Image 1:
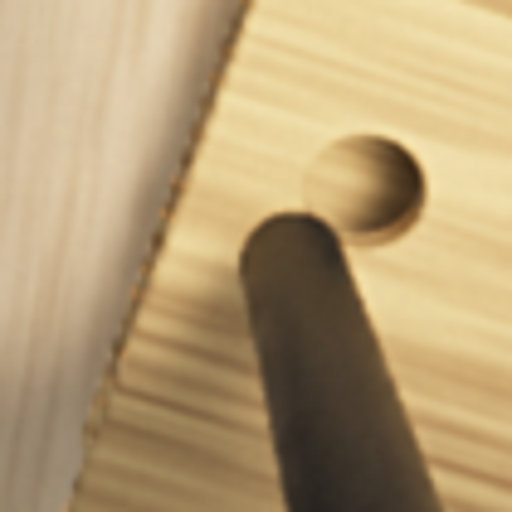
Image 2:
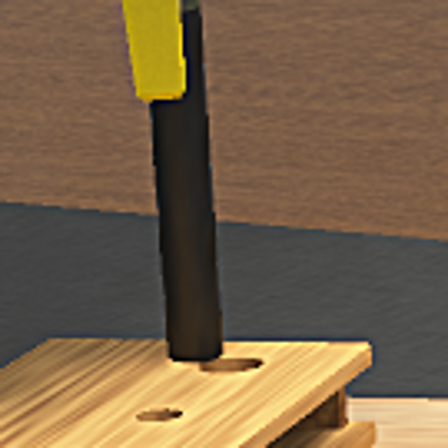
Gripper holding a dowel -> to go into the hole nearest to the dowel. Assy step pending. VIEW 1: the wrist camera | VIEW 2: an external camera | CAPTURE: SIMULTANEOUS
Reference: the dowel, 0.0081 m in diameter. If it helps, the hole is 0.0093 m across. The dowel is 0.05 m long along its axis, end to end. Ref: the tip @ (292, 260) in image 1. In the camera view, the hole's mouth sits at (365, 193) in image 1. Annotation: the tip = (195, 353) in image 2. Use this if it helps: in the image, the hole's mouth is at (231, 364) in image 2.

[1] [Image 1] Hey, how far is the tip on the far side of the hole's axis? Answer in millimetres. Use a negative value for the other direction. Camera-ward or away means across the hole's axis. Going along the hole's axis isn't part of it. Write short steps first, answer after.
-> Image 1: tip at (292, 260), hole at (365, 193)
Image 2: tip at (195, 353), hole at (231, 364)
Let g be the gap along the axis, d the offset away from image 1's camera, and s the offset to the right in image 1
s ≈ -6.2 mm
In image 1 it looks 3.8 mm out along the axis: 0.37 g + 0.93 d + 0.07 s = 3.8
In image 2 it looks 1.9 mm out along the axis: 0.97 g - 0.02 d - 0.24 s = 1.9
Solving: g = 0.5 mm, d = 4.3 mm
So: 4.3
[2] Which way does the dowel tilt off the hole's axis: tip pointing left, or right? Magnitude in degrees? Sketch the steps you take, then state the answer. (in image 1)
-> Tip at (292, 260)
30 mm back along its center line: (351, 470)
If it were straight, that would be at (307, 482)
The difference has a component of 45.2 px right
At about 17.94 px/mm, that's 45.2 / 17.94 = 2.5 mm
Its tail end leans asin(2.5 / 30) = 5° that way, so its tip points left
So: left, 5 degrees
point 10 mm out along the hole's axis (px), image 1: (377, 246)
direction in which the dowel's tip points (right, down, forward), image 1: [-0.10, -0.17, 0.98]
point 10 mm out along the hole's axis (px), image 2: (225, 295)
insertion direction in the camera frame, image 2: [0.08, 0.92, 0.39]
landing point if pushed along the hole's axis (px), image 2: (196, 357)
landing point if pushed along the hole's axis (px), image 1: (291, 257)
